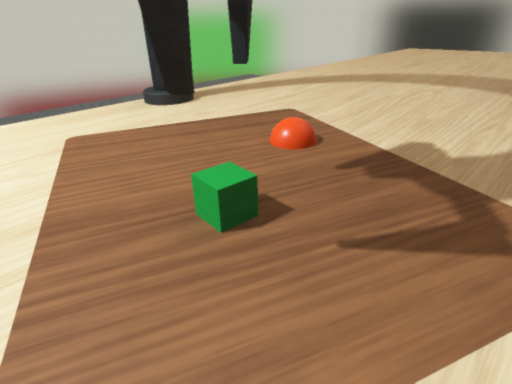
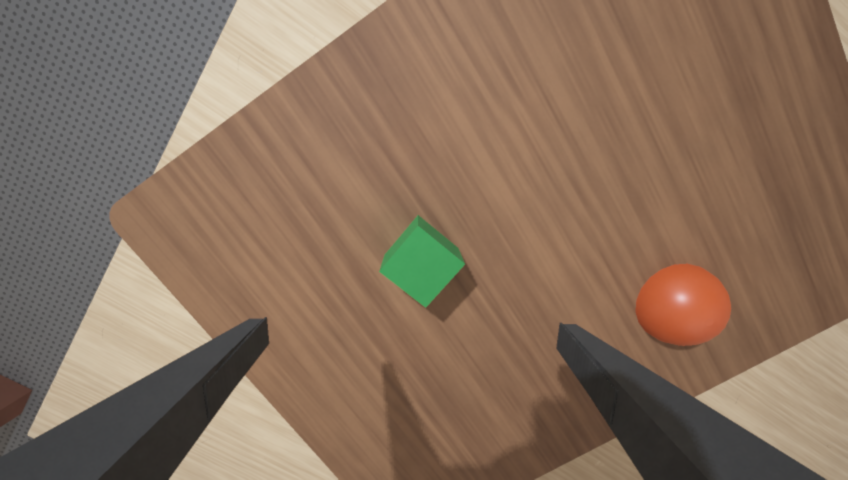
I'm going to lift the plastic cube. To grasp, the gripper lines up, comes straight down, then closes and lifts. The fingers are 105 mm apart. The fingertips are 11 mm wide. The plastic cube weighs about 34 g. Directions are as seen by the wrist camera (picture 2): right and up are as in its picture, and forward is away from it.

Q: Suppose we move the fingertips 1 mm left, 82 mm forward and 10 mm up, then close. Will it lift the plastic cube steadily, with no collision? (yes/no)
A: no

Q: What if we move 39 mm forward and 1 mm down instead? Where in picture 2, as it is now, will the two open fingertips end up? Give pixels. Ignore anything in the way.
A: [304, 312] and [526, 316]
